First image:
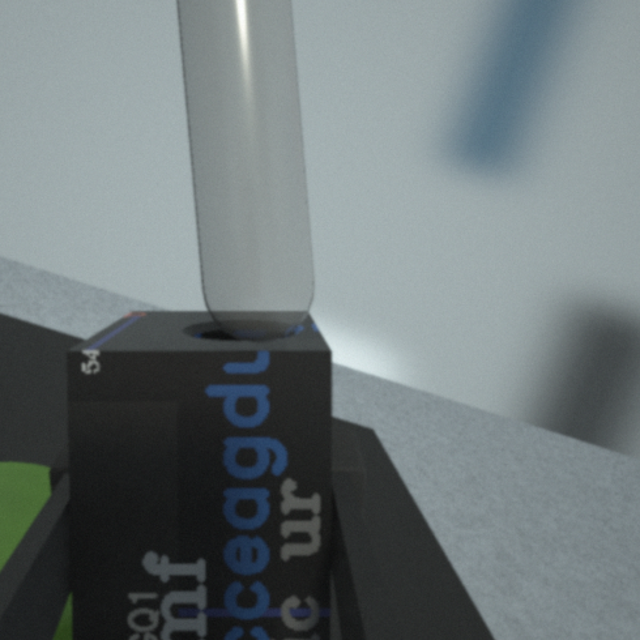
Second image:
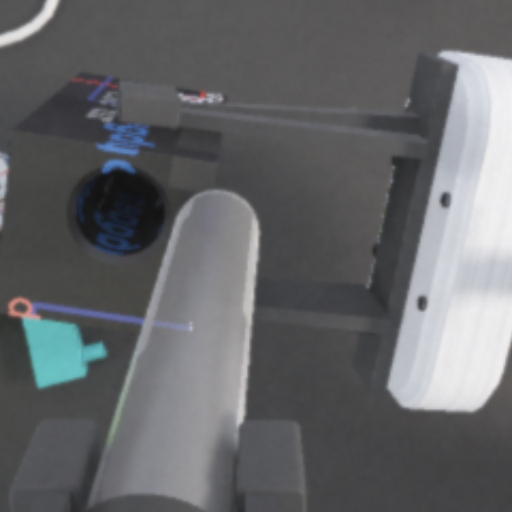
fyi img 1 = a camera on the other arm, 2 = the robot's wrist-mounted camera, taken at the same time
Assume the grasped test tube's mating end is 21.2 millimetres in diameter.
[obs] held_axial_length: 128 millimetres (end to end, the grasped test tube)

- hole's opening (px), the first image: (241, 329)
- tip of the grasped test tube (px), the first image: (263, 340)
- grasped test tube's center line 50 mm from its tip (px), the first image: (240, 73)
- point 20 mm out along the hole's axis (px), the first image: (241, 244)
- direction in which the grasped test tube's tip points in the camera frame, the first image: [0.09, 1.00, 0.03]
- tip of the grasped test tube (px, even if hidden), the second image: (219, 216)
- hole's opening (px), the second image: (119, 215)
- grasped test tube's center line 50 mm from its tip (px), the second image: (201, 309)
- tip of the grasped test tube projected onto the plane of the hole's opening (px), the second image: (220, 213)
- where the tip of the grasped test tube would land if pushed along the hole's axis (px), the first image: (263, 354)
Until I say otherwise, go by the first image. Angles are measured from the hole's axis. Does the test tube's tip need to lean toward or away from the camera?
It needs to lean away from the camera.
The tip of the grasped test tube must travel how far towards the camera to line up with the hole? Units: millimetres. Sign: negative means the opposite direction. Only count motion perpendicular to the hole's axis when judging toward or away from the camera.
-26.3
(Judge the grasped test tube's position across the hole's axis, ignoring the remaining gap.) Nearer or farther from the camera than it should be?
nearer
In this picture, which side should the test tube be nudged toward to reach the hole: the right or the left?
It should be nudged toward the left.
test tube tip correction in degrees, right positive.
-5
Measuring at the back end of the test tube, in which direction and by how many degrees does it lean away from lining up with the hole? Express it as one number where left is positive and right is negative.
+5°
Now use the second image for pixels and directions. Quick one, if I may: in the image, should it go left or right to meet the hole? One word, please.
left
